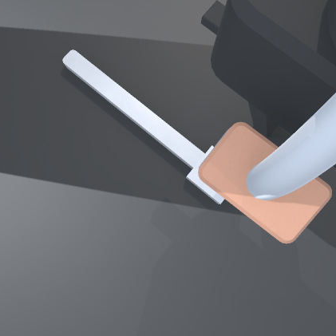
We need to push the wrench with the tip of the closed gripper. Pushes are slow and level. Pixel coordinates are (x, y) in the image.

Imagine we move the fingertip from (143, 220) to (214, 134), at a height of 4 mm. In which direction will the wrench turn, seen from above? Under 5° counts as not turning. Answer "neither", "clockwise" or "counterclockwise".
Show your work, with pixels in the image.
In the image, it goes mostly up.
The center of mass is at (154, 126).
The push's line passes right of the center of mass.
Pushing up, right of the center of mass, turns it counterclockwise.
Answer: counterclockwise
